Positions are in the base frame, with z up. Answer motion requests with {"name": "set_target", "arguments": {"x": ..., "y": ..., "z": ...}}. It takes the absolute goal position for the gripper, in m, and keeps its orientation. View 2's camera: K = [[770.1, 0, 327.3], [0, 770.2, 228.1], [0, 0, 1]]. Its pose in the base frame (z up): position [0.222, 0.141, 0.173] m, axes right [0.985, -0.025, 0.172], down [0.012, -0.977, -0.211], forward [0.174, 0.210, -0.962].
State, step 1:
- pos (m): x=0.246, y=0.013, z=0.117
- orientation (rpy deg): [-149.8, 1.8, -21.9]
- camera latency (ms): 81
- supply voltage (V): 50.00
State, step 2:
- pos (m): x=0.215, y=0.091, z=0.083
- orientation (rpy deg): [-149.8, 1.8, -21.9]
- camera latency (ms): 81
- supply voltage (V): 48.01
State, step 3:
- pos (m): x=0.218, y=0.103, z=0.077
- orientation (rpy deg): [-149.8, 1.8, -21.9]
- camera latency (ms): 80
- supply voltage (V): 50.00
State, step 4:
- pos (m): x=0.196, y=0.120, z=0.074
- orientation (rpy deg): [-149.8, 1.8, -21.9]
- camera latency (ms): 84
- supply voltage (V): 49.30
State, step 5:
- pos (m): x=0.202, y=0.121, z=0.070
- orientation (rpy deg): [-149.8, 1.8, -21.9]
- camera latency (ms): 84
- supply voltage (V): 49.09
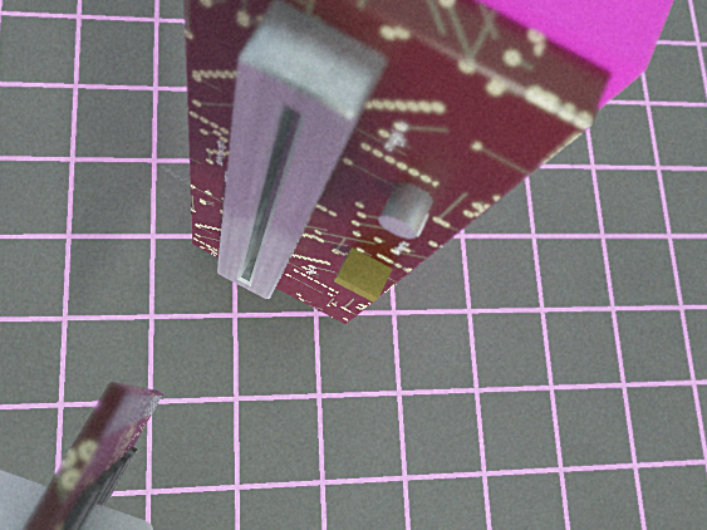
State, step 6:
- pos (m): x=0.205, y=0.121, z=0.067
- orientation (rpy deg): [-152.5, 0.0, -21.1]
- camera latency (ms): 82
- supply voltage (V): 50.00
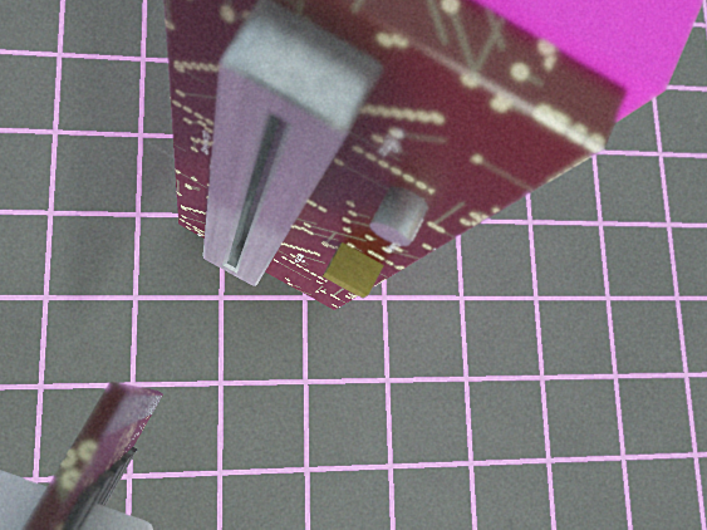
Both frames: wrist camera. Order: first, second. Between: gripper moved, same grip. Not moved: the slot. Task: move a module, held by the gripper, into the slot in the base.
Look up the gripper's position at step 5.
x=0.202, y=0.121, z=0.070
